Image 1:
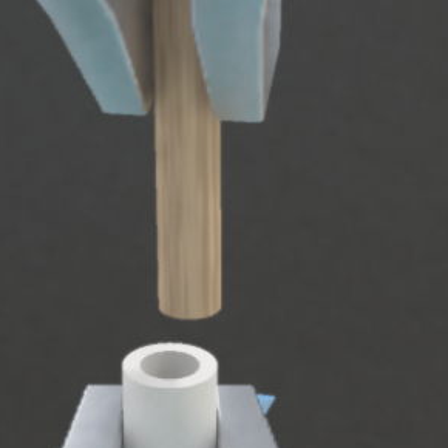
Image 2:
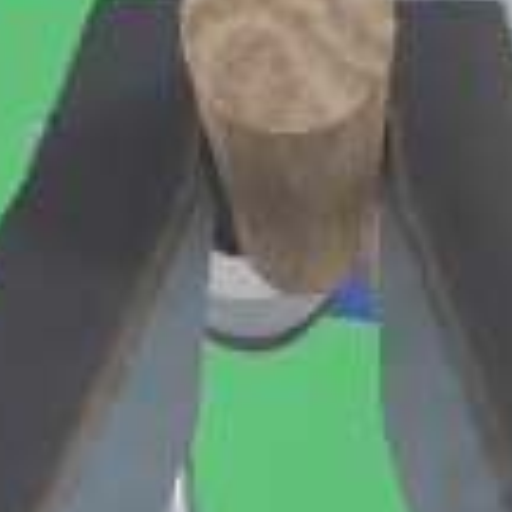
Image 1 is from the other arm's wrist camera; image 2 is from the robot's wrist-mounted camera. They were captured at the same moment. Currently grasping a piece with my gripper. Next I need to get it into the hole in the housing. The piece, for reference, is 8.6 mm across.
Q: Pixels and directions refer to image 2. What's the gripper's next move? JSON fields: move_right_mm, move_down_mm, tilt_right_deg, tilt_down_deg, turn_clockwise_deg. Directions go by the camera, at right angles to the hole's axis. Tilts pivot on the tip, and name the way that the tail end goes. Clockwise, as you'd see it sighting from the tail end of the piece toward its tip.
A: {"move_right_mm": -3.9, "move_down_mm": -3.6, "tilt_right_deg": 1, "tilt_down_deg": 0, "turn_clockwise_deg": 0}
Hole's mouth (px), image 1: [169, 364]
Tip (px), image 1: [189, 306]
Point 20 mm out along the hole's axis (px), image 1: [169, 236]
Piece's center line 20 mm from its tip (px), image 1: [188, 167]
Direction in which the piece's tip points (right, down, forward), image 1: [0.02, 0.97, 0.24]
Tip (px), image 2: [305, 224]
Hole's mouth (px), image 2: [246, 189]
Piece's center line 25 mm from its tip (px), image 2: [300, 171]
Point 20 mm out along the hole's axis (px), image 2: [242, 146]
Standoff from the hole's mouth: 11.2 mm
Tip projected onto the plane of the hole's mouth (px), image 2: [304, 244]
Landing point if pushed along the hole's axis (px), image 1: [189, 379]
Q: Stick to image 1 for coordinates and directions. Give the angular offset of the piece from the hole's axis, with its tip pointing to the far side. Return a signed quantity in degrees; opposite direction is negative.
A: 0
